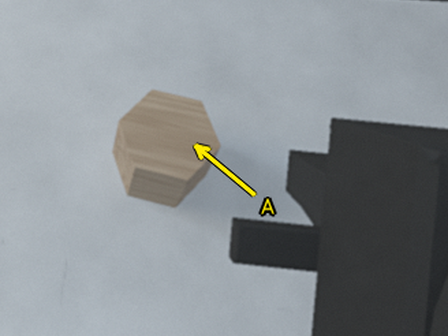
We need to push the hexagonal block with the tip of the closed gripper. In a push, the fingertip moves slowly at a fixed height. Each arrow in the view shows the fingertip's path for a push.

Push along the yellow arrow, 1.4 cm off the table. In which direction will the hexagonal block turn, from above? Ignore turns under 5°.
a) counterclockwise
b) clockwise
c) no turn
a
